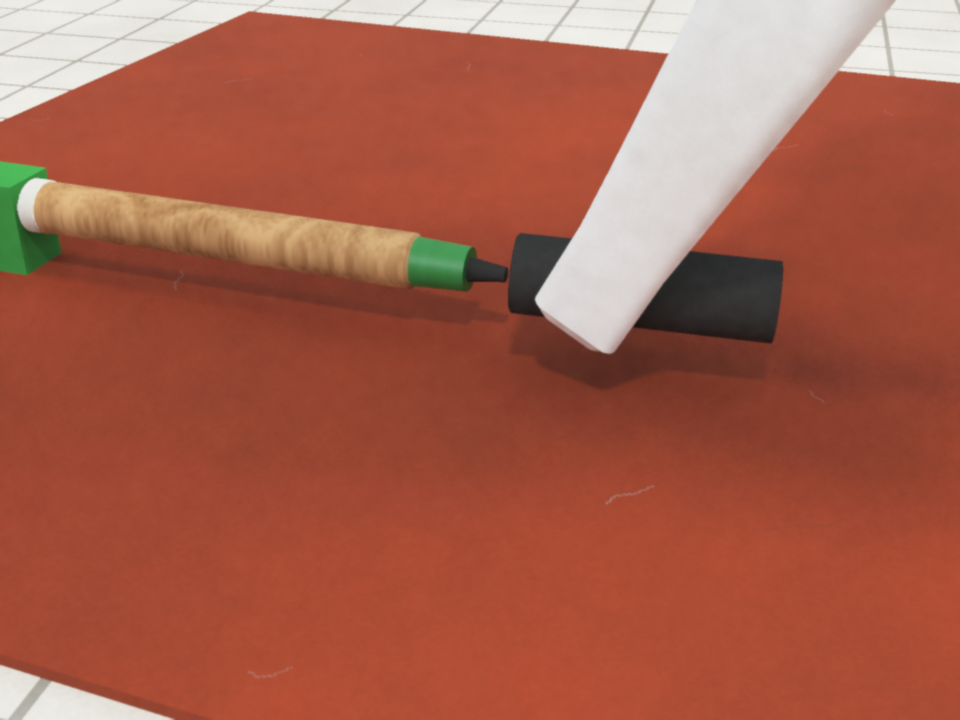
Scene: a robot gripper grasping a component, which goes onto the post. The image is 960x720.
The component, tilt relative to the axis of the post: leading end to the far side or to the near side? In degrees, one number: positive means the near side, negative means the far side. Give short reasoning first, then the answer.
If it were straight, the component would be seen about 75° from end-on
It's seen about 83° from end-on
Its rear end leans 83 - 75 = 8° to the far side, so its leading end points to the near side
So: +8
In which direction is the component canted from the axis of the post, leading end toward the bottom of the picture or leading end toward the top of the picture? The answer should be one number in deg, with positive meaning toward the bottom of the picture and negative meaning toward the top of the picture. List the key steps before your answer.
Leading end at (514, 272)
30 mm back along its center line: (685, 292)
If it were straight, that would be at (683, 297)
The difference has a component of 6.0 px toward the top of the picture
At about 5.87 px/mm, that's 6.0 / 5.87 = 1.0 mm
Its rear end leans asin(1.0 / 30) = 2° that way, so its leading end points toward the bottom of the picture
So: +2
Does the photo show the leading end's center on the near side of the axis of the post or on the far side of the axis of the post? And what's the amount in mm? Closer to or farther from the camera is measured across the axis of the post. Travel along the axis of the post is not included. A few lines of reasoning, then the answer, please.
Leading end at (514, 272), post at (506, 274)
Gap along the axis ≈ 3.7 mm
Pushed straight on, it lands at (494, 269)
Its miss has a component of 12.3 px to the near side
Scale that way ≈ 1.5 px/mm
Offset = 12.3 / 1.5 = 8.2 mm
So: 8.2 mm to the near side
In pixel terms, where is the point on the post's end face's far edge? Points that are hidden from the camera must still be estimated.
(508, 275)
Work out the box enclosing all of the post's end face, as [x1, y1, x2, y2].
[503, 267, 508, 282]
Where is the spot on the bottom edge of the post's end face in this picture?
(505, 282)
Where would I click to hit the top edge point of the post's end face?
(507, 267)
